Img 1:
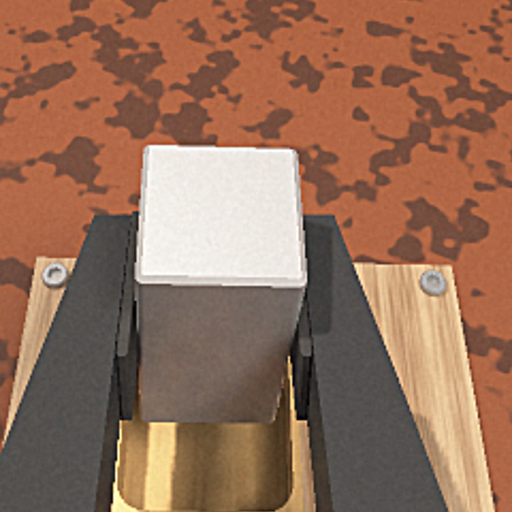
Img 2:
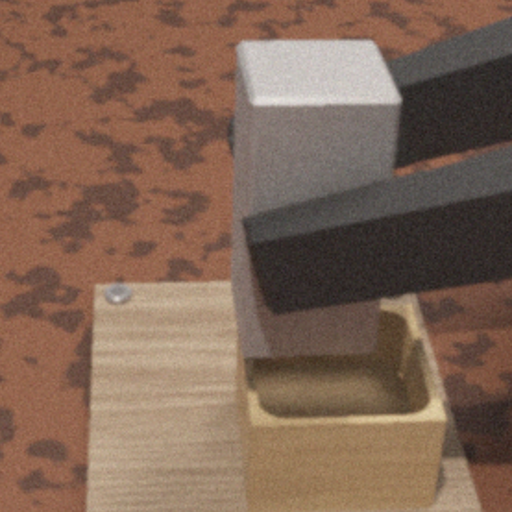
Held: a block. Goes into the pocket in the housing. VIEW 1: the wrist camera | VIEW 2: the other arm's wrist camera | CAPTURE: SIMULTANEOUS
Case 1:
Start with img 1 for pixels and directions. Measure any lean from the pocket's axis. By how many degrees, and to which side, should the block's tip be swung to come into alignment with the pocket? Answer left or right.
2.5 degrees, right

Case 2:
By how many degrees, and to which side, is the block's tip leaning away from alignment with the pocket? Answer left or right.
2.5 degrees, left
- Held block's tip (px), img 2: x=300, y=320
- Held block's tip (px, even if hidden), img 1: x=208, y=359
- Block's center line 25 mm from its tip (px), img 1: x=213, y=294
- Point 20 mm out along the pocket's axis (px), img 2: x=344, y=277
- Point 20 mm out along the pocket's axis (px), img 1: x=206, y=375

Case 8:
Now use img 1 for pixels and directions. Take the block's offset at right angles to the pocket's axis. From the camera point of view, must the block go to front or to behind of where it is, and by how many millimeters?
To front, 7.6 mm
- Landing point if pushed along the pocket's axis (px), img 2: x=298, y=362
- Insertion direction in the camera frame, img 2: [-0.05, 0.81, 0.58]
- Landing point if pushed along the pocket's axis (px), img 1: x=208, y=382
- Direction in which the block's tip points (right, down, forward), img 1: [-0.05, 0.69, 0.72]
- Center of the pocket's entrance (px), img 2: x=336, y=361
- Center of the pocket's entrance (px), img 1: x=206, y=420
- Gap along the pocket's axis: 10.2 mm
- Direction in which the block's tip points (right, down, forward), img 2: [-0.05, 0.84, 0.54]
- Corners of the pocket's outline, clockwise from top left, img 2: x=246, y=312, x=405, y=309, x=435, y=414, x=259, y=420

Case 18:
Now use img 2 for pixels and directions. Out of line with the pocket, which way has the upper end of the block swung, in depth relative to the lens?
Away from the lens
